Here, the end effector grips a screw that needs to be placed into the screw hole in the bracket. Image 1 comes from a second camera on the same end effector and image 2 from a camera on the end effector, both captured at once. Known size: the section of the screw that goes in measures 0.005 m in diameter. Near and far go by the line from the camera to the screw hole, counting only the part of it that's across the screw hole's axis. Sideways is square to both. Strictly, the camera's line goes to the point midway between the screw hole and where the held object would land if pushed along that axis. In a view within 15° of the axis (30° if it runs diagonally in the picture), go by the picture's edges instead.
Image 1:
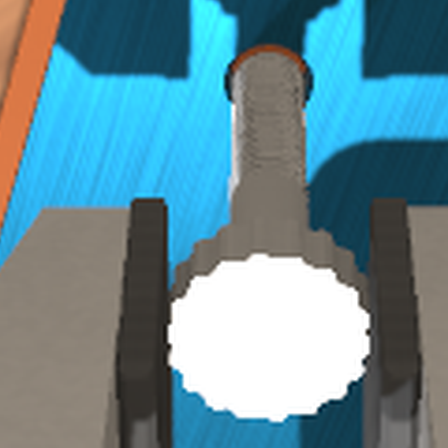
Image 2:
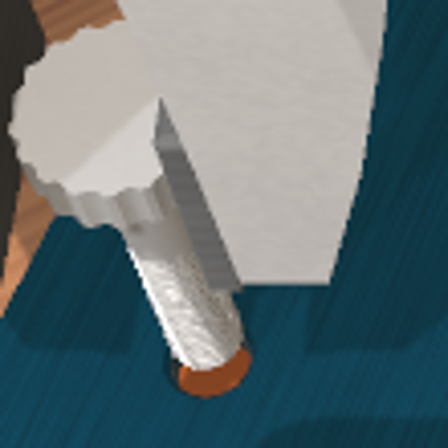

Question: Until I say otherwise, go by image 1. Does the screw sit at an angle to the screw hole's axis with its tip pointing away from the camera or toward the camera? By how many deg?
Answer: 0.0 deg
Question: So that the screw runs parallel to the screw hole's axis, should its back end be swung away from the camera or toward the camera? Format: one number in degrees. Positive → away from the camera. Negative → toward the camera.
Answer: 0.0
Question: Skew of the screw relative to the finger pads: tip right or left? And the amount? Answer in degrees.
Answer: 0.0 deg
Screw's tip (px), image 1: (268, 81)
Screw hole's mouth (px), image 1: (268, 82)
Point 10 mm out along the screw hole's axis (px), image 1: (268, 159)
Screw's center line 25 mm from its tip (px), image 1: (268, 293)
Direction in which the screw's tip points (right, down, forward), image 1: [0.00, -0.57, 0.82]
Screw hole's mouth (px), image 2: (209, 356)
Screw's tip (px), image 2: (207, 338)
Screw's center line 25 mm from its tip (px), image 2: (130, 147)
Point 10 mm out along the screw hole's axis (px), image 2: (181, 288)
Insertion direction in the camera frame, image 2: [0.00, 0.55, 0.84]
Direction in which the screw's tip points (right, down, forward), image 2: [0.00, 0.55, 0.84]
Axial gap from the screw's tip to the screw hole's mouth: 1.2 mm
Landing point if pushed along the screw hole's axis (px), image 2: (210, 346)
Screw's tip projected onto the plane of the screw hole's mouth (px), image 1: (268, 72)
